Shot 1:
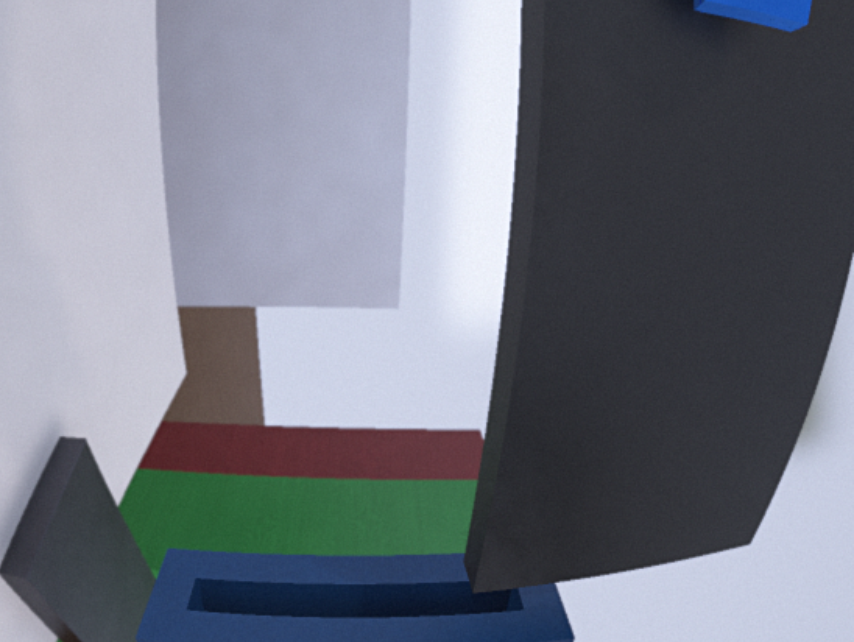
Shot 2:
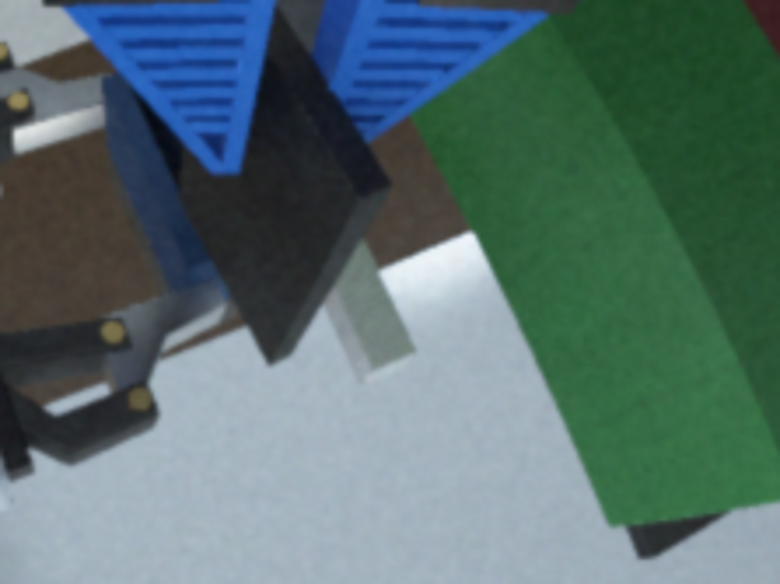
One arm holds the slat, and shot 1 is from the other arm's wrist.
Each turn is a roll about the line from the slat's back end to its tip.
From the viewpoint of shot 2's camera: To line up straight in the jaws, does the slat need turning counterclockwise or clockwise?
clockwise
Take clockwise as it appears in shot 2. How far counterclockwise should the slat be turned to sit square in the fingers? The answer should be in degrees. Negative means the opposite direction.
-25
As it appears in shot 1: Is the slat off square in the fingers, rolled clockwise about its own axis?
no
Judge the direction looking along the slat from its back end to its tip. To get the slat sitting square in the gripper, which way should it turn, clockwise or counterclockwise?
clockwise
